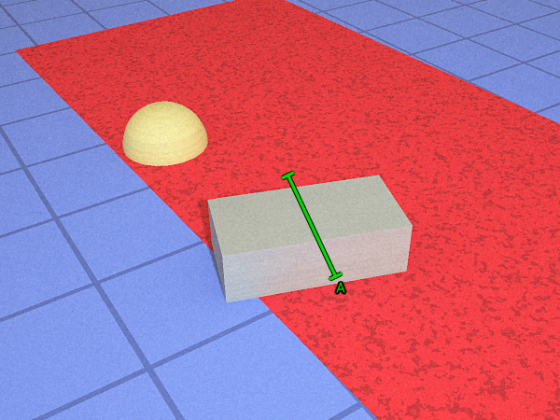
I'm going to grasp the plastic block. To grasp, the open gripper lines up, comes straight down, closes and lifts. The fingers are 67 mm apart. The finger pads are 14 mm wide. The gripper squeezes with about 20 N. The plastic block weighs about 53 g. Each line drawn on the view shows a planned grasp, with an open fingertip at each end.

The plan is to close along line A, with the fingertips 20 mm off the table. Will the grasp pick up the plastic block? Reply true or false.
true
